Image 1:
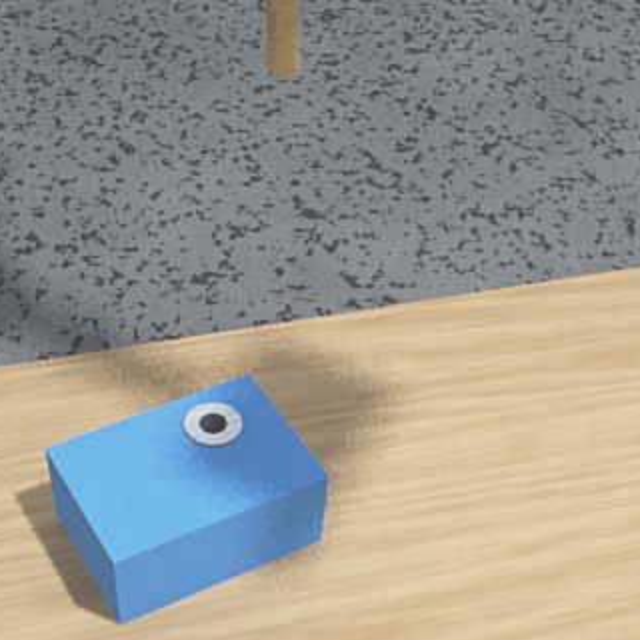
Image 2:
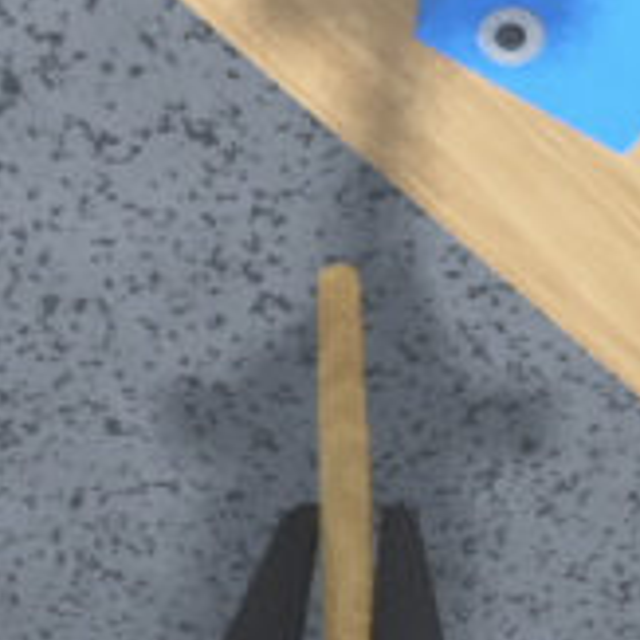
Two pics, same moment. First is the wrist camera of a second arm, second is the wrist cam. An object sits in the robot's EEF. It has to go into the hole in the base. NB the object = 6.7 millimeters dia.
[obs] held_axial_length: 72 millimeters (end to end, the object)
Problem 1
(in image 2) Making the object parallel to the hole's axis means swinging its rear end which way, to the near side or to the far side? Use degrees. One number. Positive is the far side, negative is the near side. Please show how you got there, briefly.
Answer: If it were straight, the object would be seen about 43° from end-on
It's seen about 43° from end-on
Its rear end leans 43 - 43 = 0°
So: 0
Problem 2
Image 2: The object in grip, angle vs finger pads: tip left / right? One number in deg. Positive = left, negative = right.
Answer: +7
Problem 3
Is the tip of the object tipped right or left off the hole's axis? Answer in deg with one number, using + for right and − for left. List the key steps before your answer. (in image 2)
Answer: Tip at (337, 276)
50 mm back along its center line: (346, 551)
If it were straight, that would be at (296, 550)
The difference has a component of 50.2 px right
At about 7.89 px/mm, that's 50.2 / 7.89 = 6.4 mm
Its rear end leans asin(6.4 / 50) = 7° that way, so its tip points left
So: -7
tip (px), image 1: (283, 71)
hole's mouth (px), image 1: (213, 423)
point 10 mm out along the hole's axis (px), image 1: (213, 394)
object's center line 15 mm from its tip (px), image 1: (282, 2)
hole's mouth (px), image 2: (510, 36)
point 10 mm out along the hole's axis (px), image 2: (511, 60)
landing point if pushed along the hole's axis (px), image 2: (373, 37)
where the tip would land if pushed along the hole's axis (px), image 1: (266, 351)
